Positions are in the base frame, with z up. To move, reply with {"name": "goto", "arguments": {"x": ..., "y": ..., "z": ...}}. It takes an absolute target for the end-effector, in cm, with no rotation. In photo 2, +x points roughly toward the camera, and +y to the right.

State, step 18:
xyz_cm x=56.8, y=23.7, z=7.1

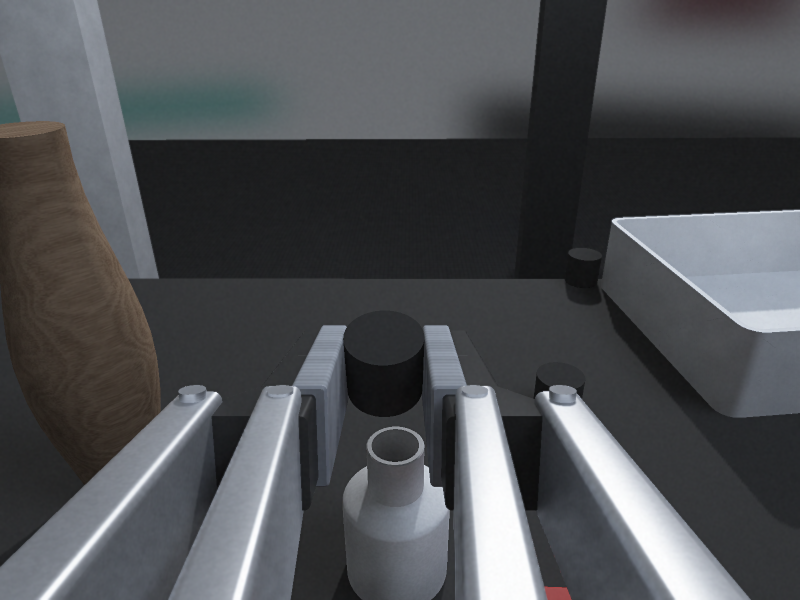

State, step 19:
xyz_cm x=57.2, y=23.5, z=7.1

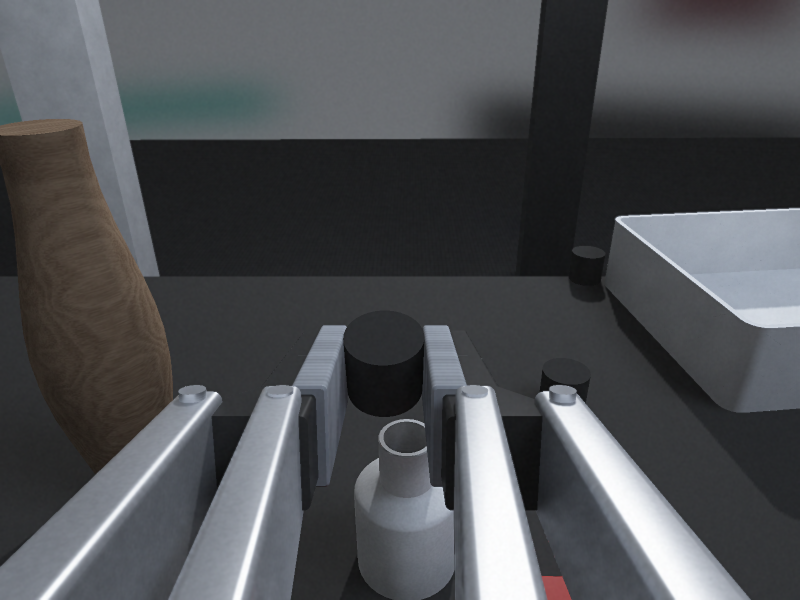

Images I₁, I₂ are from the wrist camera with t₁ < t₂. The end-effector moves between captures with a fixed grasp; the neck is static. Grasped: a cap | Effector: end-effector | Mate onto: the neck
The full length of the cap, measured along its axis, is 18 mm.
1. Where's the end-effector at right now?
x=57.2, y=23.5, z=7.1
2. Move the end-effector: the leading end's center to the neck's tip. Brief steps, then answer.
Now at x=57.2, y=23.5, z=7.1
Move by x=-0.3, y=0.5, z=-1.8
x: 57.2 - 0.3 = 56.9
y: 23.5 + 0.5 = 24.0
z: 7.1 - 1.8 = 5.3
Final answer: {"name": "goto", "arguments": {"x": 56.9, "y": 24.0, "z": 5.3}}
